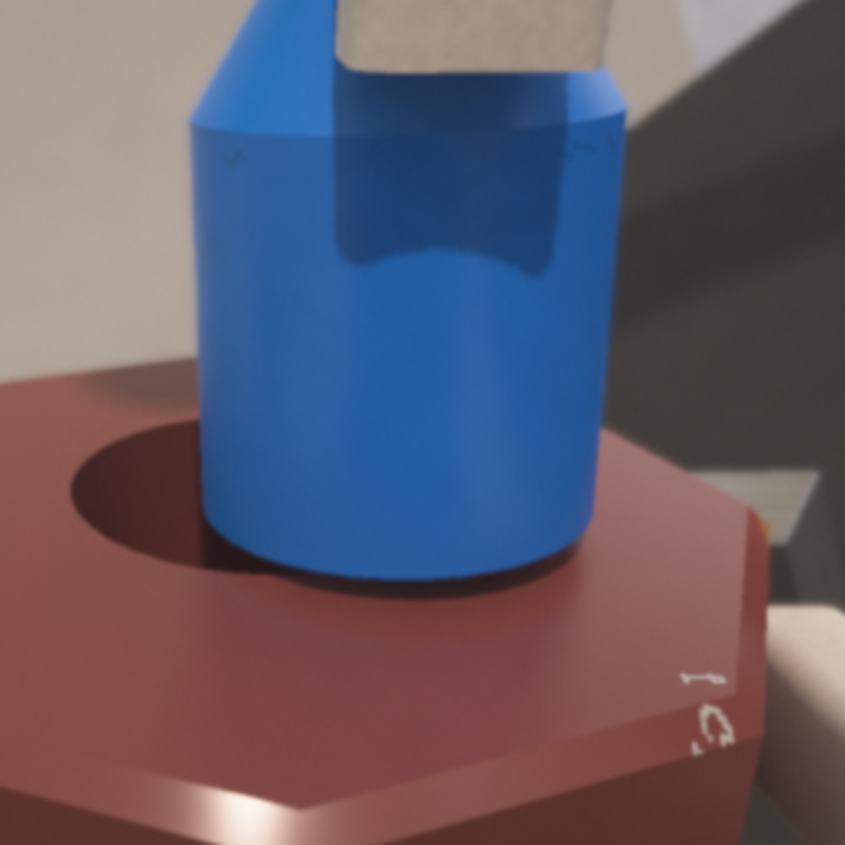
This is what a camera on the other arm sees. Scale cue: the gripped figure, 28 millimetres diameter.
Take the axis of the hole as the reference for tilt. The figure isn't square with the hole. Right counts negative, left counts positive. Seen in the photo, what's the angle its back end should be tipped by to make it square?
-3°
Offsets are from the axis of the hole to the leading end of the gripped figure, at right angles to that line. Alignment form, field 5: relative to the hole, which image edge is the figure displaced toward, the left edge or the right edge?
Right edge
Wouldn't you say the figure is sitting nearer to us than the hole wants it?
Yes
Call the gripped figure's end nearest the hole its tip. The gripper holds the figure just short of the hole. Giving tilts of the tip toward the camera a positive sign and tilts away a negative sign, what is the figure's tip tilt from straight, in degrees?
+3°
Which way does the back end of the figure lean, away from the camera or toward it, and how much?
Away from the camera, 3 degrees.
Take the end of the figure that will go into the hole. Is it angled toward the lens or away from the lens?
Toward the lens
